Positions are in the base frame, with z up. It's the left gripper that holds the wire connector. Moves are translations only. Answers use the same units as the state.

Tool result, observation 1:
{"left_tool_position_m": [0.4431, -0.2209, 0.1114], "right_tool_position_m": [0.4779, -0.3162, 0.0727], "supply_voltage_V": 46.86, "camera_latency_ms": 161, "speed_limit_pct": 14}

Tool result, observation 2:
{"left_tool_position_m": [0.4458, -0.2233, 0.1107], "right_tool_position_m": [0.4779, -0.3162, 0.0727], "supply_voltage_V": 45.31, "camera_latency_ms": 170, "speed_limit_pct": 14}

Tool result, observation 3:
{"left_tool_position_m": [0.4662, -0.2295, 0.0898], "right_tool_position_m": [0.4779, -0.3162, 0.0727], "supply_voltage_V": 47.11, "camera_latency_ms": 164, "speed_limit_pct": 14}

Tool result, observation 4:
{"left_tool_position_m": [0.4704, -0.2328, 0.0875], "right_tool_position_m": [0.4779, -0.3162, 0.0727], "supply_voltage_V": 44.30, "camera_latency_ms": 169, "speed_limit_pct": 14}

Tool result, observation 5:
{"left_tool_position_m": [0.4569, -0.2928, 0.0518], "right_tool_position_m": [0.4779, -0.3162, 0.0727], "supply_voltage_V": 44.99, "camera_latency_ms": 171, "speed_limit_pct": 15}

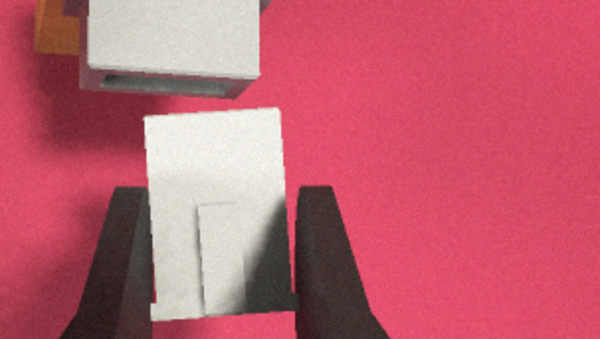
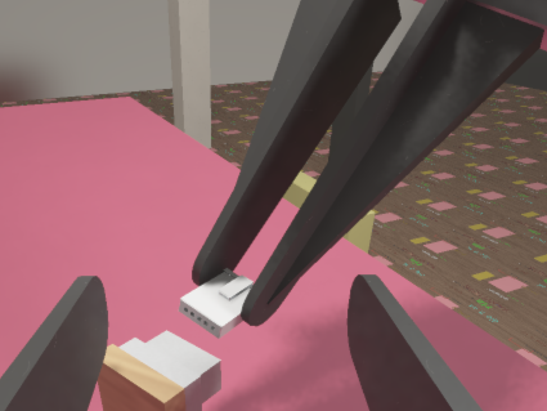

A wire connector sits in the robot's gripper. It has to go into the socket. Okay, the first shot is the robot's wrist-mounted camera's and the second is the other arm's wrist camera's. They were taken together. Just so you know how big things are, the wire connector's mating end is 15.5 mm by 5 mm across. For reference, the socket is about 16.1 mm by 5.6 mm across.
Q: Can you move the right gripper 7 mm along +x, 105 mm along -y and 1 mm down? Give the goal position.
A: [0.4849, -0.4212, 0.0717]
